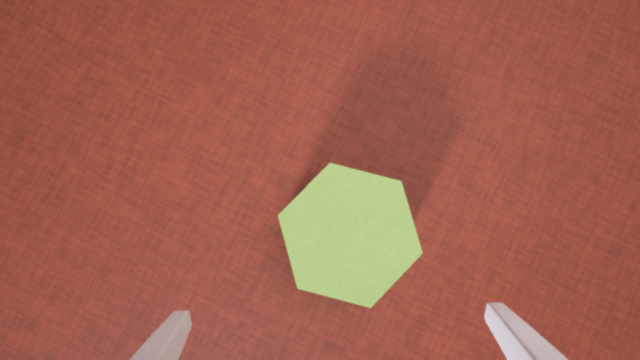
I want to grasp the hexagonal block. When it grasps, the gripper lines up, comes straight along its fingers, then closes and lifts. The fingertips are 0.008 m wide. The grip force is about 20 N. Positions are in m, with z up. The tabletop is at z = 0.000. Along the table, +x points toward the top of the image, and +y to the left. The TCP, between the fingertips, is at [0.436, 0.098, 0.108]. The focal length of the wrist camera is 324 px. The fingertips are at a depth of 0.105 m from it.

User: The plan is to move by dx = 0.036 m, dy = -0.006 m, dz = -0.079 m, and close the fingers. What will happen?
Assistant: It's held firmly, and lifts cleanly.

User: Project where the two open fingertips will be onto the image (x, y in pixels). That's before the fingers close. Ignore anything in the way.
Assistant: [257, 204] and [424, 200]

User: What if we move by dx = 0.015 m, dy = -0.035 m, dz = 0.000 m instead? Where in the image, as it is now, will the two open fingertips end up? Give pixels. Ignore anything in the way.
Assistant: [297, 271] and [589, 264]

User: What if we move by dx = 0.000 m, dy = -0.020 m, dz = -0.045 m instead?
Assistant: [272, 282] and [478, 277]

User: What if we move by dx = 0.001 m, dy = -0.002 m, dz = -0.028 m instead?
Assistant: [223, 290] and [456, 285]
